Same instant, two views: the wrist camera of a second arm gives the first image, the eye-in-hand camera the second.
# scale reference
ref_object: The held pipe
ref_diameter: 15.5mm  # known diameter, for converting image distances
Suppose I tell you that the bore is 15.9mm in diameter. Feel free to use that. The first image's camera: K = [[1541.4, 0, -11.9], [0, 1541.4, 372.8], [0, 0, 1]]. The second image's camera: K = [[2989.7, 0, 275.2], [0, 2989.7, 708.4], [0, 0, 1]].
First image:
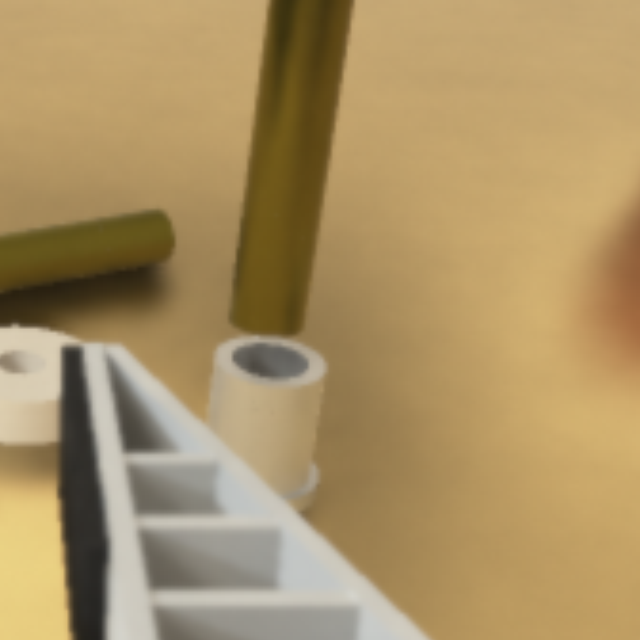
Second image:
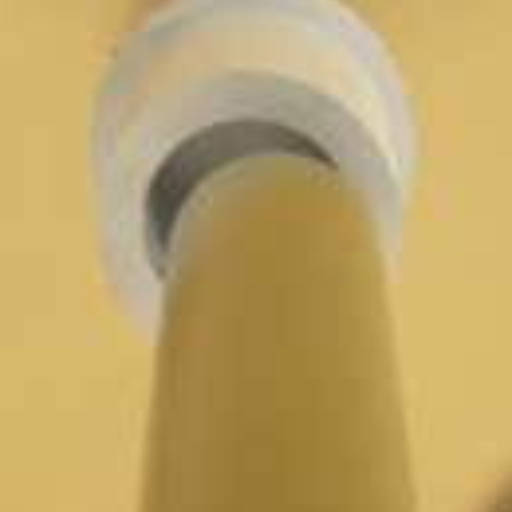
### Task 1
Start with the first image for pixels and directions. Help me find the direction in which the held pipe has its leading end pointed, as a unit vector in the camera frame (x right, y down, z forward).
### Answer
[-0.04, 0.88, 0.47]
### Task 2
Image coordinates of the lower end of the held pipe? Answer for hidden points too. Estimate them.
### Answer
(266,320)
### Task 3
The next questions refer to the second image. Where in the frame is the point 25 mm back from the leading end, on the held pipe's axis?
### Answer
(276,358)
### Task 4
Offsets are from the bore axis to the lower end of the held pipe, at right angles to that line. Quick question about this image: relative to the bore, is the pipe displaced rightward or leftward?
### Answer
It's displaced rightward.
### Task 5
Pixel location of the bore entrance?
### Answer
(248,225)
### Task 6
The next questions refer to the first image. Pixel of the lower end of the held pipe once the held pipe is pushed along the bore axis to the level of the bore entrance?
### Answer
(261,361)
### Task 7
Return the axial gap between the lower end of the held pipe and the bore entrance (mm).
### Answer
9.3
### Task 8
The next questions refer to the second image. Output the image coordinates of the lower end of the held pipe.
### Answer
(276,259)
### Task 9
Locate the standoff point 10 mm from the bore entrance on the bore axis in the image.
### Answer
(247,259)
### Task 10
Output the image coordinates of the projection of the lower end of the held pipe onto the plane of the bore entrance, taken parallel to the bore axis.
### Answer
(276,227)
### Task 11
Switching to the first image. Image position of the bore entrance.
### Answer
(270,360)
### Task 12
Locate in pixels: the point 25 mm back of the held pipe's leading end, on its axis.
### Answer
(282,205)
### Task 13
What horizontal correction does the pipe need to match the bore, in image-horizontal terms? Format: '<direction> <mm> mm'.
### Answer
right 1.9 mm
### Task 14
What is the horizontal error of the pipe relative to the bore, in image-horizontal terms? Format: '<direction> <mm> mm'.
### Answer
left 1.9 mm
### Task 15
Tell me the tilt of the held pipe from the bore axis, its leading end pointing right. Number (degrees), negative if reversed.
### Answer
0
